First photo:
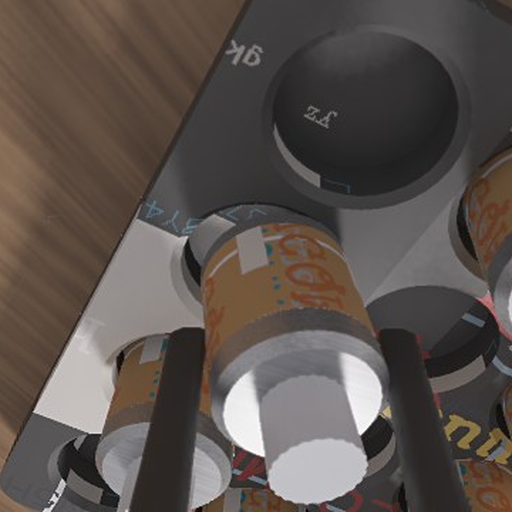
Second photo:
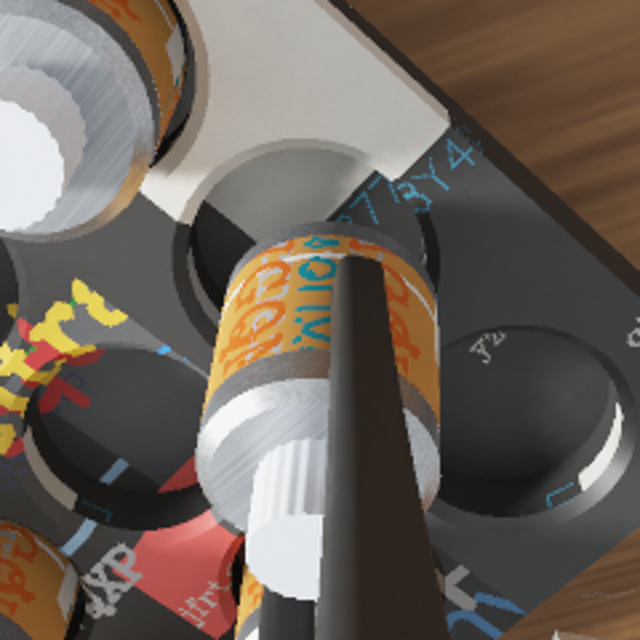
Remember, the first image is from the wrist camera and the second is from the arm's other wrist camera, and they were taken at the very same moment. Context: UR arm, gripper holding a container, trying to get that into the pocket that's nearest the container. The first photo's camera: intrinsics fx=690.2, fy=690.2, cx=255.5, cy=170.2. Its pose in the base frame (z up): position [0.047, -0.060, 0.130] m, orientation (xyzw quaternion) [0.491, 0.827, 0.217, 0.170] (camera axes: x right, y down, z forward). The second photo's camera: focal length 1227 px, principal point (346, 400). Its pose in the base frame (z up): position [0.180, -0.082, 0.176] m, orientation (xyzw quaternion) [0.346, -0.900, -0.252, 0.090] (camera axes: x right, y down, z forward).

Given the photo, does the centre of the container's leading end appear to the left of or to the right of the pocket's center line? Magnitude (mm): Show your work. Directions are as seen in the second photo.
Leading end at (332, 301), pocket at (306, 268)
Gap along the axis ≈ 2.6 mm
Pushed straight in, it lands at (332, 293)
Its miss has a component of 28.4 px to the right
Scale that way ≈ 6.93 px/mm
Offset = 28.4 / 6.93 = 4.1 mm
Answer: Right, 4.1 mm
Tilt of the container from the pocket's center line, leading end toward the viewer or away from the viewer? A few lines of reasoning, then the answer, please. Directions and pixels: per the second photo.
If it were straight, the container would be seen about 26° from end-on
It's seen about 37° from end-on
Its tail end leans 37 - 26 = 11° away from the viewer, so its leading end points toward the viewer
Answer: Toward
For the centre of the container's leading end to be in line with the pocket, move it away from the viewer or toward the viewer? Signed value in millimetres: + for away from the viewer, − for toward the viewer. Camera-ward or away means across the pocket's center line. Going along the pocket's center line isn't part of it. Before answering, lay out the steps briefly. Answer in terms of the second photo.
The second photo: leading end at (332, 301), pocket at (306, 268)
The first photo: leading end at (272, 267), pocket at (258, 275)
Let g be the gap along the axis, d the offset away from the second photo's camera, and s the offset to the right in the second photo
s ≈ 4.1 mm
In the second photo it looks 4.4 mm out along the axis: 0.42 g + 0.91 d - 0.02 s = 4.4
In the first photo it looks -2.0 mm out along the axis: 0.65 g - 0.19 d - 0.74 s = -2.0
Solving: g = 2.7 mm, d = 3.7 mm
Answer: -3.7
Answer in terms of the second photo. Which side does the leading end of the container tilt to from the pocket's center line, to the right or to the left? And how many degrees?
Right, 1 degree
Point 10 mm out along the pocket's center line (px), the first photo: (255, 308)
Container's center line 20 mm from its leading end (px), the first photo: (287, 335)
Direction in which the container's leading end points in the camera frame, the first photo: [-0.12, -0.51, 0.85]
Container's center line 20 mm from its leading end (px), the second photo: (324, 393)
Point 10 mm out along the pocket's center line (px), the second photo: (303, 299)
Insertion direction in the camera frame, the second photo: [0.01, -0.51, 0.86]
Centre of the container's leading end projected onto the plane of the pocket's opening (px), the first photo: (273, 259)
